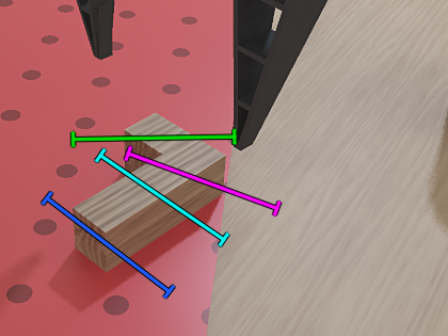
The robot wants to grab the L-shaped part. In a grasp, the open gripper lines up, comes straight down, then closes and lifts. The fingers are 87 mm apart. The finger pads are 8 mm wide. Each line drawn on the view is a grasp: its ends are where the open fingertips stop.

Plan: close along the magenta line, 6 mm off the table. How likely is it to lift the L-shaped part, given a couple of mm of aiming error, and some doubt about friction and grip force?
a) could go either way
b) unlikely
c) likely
b
